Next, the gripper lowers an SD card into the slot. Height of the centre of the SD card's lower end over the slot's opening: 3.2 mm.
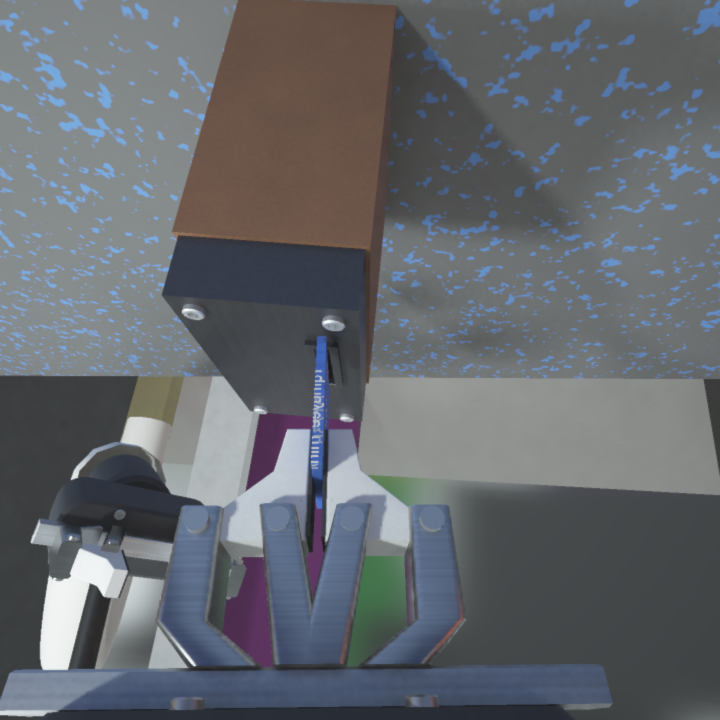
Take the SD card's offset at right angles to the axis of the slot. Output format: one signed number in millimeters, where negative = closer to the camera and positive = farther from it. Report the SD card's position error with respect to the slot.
-9.9

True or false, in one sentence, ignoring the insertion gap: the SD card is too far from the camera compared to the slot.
False, it is not too far from the camera.

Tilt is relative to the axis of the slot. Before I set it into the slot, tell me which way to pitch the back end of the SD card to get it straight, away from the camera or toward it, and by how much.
Away from the camera by 15°

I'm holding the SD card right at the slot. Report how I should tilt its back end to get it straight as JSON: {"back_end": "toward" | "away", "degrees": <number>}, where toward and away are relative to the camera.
{"back_end": "away", "degrees": 15}

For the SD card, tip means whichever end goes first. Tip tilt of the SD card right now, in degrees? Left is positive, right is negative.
+4°

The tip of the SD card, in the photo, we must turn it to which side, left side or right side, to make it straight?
right

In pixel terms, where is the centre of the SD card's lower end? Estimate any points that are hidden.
(323, 366)

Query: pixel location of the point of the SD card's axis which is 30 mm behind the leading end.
(319, 479)

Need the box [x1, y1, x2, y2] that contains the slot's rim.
[314, 349, 334, 384]

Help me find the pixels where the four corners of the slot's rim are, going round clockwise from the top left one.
(314, 349), (328, 350), (334, 384), (323, 383)

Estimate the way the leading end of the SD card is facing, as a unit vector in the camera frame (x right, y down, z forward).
[-0.01, -0.80, 0.59]

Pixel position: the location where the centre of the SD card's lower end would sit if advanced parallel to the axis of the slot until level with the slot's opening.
(325, 354)
